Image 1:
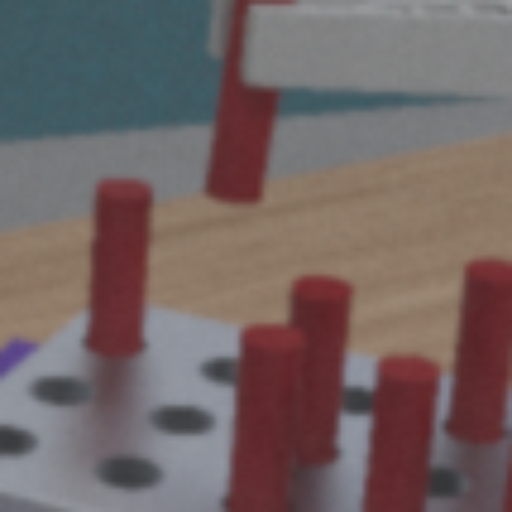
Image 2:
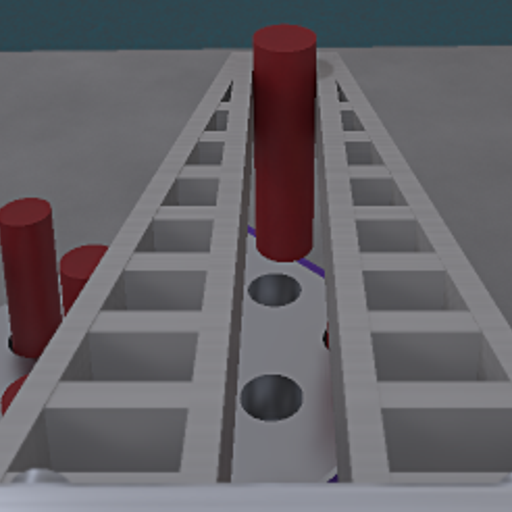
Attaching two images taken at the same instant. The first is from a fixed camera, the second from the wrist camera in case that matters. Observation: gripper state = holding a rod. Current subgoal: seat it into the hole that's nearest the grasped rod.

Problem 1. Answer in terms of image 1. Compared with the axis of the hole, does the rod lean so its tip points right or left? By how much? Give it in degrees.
left, 4.5°
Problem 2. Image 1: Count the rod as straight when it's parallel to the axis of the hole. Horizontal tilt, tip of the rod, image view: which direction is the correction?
Right
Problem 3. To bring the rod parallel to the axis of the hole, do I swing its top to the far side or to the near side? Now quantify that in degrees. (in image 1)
near side, 2.2°
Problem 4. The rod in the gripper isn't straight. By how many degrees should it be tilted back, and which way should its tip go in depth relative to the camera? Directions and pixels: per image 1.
2.2°, tip away from the camera
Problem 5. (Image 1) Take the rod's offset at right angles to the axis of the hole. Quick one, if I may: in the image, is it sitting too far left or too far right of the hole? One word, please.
left
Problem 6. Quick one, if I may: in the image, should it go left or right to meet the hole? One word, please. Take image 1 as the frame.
right
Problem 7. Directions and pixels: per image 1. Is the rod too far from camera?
Yes
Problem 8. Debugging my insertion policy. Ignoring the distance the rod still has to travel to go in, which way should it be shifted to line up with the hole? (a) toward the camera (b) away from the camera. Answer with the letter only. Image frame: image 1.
a
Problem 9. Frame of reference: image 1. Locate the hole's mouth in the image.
(231, 371)
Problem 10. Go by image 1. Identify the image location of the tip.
(233, 194)
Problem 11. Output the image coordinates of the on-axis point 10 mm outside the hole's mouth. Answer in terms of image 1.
(235, 323)
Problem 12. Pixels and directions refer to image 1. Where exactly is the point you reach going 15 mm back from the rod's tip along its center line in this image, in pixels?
(245, 117)
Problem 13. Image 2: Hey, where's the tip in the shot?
(284, 243)
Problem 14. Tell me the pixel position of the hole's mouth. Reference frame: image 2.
(271, 397)
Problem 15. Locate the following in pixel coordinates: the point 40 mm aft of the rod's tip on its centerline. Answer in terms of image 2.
(284, 54)
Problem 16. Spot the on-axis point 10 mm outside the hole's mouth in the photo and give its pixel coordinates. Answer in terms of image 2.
(271, 356)
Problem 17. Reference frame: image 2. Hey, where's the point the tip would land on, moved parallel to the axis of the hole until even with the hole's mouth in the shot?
(284, 391)
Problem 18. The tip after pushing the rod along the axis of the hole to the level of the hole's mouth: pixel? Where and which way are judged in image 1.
(219, 366)
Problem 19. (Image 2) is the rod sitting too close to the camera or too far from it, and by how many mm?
too far from the camera, 1 mm
